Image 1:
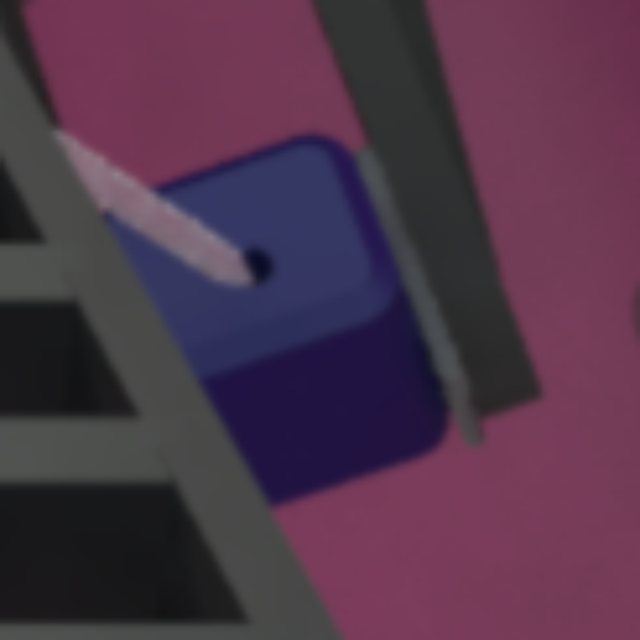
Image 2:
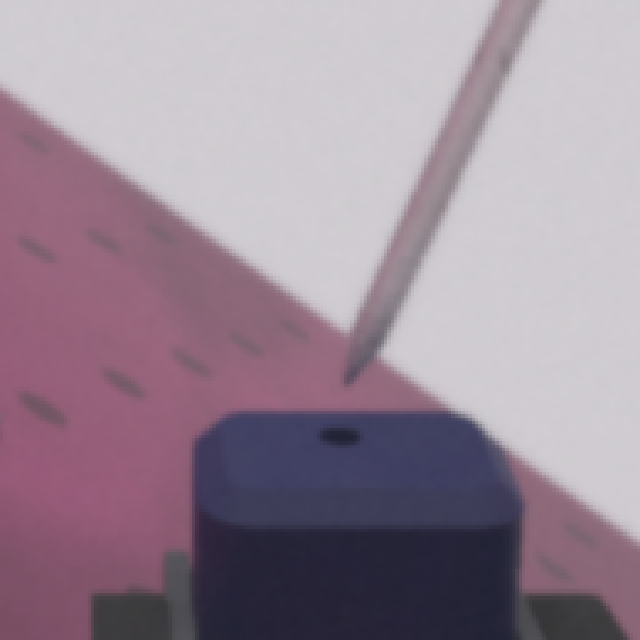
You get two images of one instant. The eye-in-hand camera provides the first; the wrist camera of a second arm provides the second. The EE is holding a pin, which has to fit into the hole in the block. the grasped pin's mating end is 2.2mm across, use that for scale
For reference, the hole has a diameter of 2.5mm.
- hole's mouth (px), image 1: (254, 266)
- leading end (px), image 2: (345, 386)

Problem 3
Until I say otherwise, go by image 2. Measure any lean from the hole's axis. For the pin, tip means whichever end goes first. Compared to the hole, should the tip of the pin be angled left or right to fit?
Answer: Right.
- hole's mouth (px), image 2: (340, 436)

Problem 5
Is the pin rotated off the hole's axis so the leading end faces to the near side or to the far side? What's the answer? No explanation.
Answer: far side

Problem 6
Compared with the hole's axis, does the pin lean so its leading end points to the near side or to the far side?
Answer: far side
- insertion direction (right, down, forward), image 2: [0.00, 0.95, 0.31]
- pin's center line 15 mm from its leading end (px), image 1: (118, 194)
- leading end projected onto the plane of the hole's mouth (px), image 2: (344, 422)
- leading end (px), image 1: (251, 282)
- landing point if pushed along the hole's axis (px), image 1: (258, 296)
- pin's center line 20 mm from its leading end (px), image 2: (483, 81)

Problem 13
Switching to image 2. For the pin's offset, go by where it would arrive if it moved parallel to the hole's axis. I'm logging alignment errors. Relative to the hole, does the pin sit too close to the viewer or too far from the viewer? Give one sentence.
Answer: It sits too far from the viewer.
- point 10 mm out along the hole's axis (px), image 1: (224, 201)

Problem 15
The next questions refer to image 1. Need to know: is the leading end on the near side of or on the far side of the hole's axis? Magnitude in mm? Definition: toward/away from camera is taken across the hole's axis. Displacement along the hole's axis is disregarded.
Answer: near side, 1.8 mm
